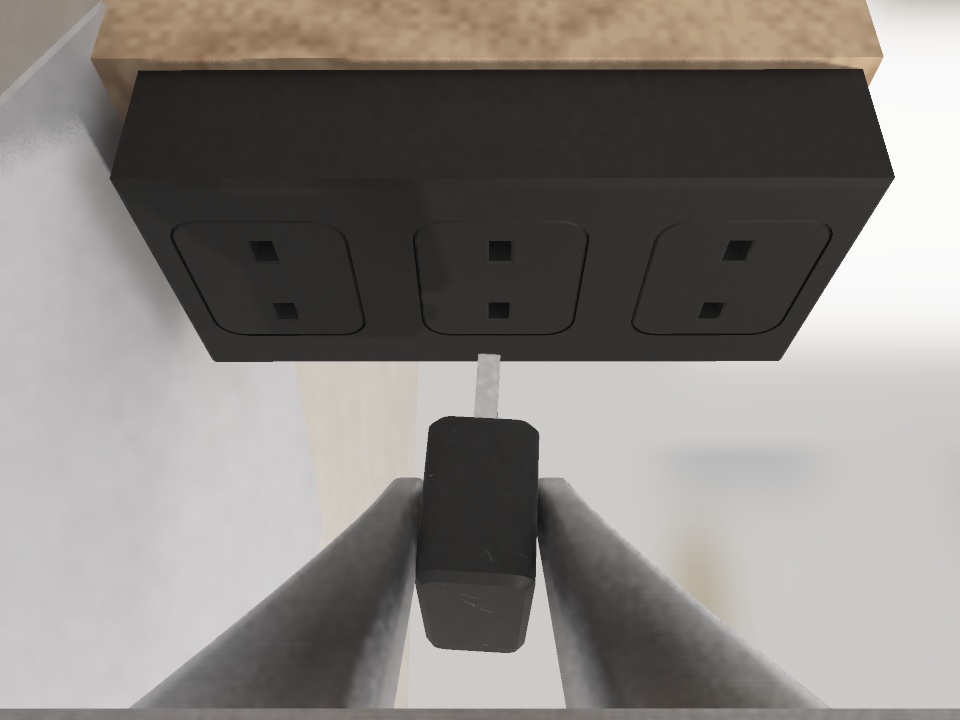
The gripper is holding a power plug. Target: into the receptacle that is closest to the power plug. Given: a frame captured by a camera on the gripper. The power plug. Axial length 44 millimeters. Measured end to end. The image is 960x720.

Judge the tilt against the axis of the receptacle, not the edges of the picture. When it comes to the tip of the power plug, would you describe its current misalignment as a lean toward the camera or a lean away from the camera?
Away
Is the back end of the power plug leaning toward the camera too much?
Yes
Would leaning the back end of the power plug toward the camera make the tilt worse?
Yes
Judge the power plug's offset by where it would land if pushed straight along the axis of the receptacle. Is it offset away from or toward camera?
Away
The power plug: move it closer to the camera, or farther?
Closer
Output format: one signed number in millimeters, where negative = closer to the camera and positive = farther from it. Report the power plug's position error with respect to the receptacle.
0.7
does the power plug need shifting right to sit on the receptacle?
yes
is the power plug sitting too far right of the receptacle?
no
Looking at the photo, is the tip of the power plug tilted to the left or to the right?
To the right.
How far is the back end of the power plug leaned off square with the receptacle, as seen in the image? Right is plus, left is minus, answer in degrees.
-3°
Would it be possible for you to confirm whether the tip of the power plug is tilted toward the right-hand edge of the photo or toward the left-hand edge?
It is tilted toward the right-hand edge.
